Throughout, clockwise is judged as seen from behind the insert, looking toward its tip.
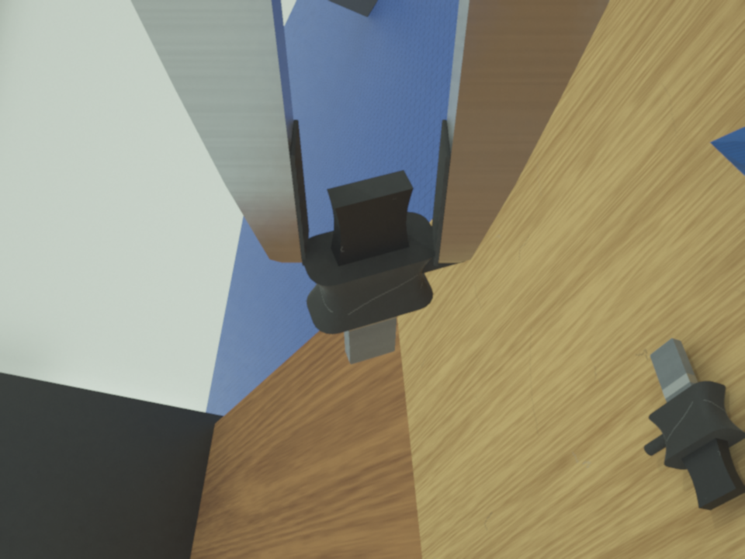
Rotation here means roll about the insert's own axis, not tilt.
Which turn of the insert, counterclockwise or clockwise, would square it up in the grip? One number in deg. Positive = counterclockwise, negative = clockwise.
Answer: -19.3
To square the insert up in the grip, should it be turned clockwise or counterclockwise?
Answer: clockwise
